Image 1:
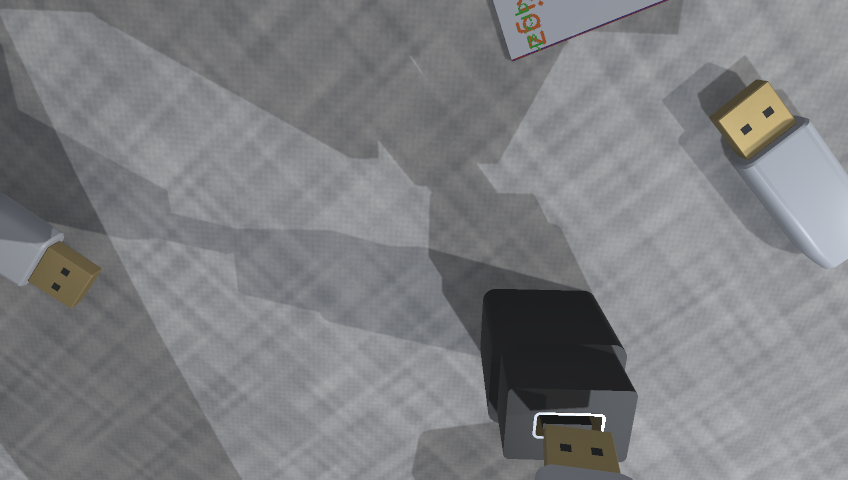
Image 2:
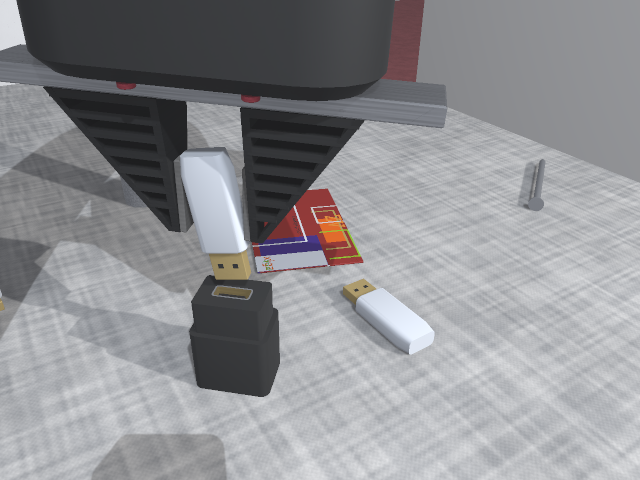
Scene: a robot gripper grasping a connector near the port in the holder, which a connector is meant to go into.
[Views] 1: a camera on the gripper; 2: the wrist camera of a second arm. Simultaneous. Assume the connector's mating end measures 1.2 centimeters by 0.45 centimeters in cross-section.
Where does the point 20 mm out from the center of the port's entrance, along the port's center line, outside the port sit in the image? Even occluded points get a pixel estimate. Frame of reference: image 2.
x=228, y=244

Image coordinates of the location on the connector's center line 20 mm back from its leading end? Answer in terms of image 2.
x=221, y=226

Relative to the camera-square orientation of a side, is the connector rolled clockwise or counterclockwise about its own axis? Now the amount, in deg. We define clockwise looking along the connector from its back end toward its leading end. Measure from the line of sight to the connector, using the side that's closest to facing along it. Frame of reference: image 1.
12 deg clockwise

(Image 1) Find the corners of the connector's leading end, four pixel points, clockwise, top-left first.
x=545, y=423, x=612, y=431, x=608, y=450, x=542, y=442

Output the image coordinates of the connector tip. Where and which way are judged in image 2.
x=233, y=276

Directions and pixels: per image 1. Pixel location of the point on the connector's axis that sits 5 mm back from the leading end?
x=579, y=456

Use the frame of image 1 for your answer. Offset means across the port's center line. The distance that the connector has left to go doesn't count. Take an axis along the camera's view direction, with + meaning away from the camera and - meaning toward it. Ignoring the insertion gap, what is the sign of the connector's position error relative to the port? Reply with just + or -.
-

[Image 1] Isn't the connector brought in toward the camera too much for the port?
Yes

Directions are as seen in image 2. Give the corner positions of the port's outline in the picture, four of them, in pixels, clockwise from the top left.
x=217, y=286, x=252, y=290, x=247, y=299, x=212, y=294

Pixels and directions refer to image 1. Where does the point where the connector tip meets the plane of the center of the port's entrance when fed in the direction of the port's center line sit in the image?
x=570, y=417

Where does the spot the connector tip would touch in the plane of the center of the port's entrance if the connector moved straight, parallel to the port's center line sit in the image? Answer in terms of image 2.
x=234, y=288

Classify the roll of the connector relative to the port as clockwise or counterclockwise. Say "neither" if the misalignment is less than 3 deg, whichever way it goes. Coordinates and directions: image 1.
neither

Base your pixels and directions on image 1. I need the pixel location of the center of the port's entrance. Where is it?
x=568, y=426

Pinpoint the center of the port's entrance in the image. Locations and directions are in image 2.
x=232, y=292

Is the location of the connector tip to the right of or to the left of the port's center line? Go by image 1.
Right

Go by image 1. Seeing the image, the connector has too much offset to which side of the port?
The right

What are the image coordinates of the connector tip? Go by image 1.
x=576, y=437

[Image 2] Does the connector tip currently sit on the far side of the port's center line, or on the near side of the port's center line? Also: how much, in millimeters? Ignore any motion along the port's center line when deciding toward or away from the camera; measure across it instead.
2.0 mm to the far side

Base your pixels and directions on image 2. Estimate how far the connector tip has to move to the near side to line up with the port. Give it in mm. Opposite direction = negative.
2.0

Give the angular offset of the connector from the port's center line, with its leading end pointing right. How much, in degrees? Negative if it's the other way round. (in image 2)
8
